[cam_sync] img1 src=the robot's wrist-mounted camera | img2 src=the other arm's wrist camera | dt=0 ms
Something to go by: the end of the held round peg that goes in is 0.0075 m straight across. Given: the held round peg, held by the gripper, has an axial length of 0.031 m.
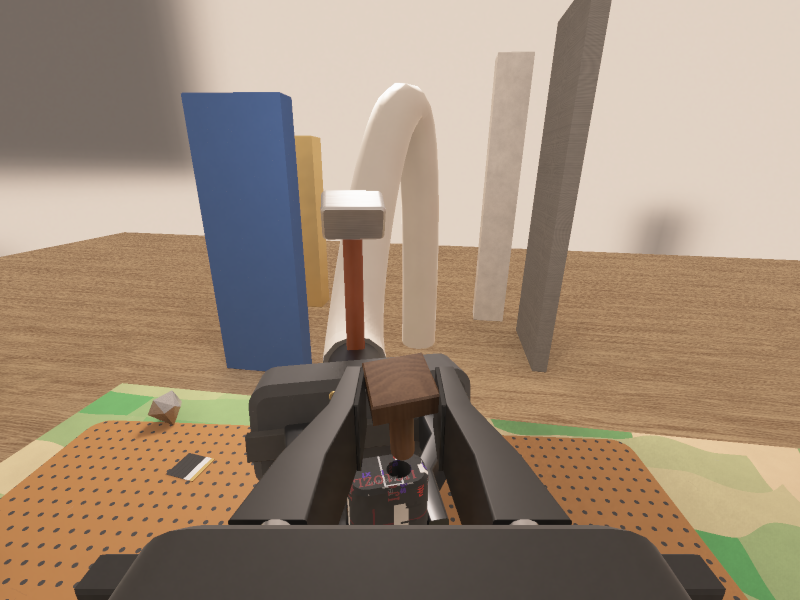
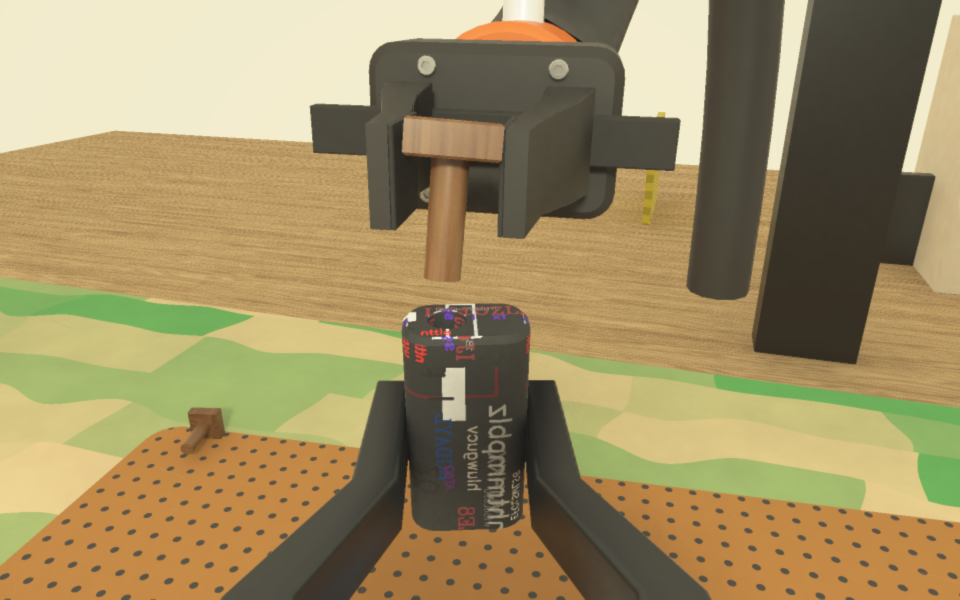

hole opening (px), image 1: (398, 468)
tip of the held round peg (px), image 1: (402, 449)
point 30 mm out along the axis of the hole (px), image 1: (398, 386)
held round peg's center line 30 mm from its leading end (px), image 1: (399, 379)
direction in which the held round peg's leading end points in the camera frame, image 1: [0.04, 0.85, 0.52]
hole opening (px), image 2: (447, 319)
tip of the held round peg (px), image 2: (442, 278)
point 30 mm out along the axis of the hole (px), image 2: (444, 176)
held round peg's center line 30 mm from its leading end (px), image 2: (453, 125)
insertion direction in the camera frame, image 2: [-0.01, 0.89, 0.45]
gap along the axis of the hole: 8.4 mm
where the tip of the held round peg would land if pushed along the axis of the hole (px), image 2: (443, 315)
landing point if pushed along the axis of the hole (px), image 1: (402, 472)
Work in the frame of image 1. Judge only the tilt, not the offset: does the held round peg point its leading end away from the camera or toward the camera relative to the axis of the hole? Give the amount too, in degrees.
away, 15°
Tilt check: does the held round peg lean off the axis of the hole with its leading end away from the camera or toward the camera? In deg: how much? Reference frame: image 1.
away, 15°
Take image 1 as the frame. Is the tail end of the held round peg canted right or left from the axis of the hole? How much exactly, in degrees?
left, 2°
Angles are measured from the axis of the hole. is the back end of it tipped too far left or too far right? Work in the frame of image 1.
left
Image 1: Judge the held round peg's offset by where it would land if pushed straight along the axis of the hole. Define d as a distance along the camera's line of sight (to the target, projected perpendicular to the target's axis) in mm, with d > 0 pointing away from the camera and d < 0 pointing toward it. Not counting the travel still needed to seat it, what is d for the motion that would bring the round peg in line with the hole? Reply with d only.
1.5
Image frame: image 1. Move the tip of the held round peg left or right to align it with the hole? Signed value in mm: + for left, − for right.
1.2
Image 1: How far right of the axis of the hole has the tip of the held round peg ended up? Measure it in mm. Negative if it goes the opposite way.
1.2
